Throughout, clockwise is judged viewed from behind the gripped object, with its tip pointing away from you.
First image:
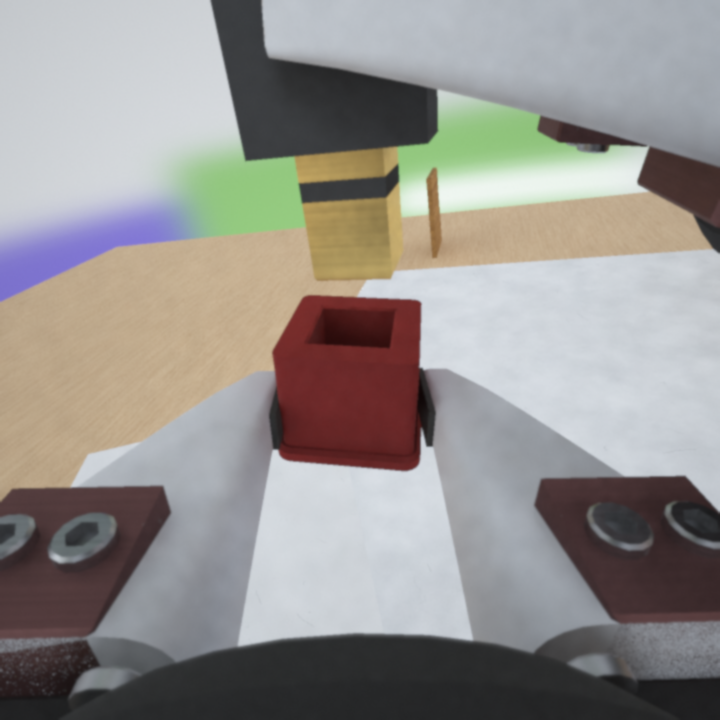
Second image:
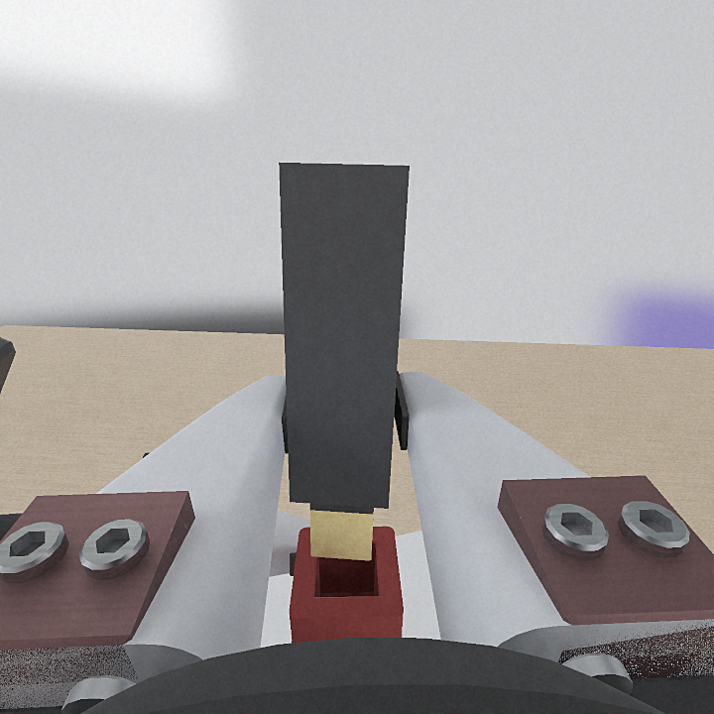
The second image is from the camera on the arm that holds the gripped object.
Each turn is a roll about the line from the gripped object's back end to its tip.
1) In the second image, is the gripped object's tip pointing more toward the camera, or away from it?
away

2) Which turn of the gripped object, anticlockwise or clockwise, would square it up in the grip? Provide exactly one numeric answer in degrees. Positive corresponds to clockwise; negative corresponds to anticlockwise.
-6
